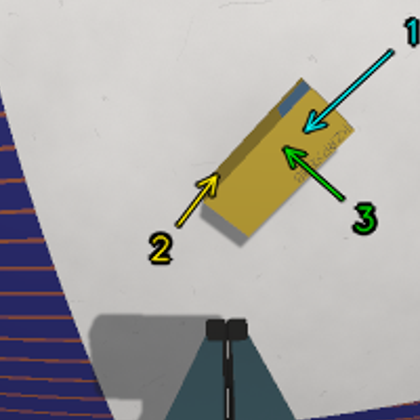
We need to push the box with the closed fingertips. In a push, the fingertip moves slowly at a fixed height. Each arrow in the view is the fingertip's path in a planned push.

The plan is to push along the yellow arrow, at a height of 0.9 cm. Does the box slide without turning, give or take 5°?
No.
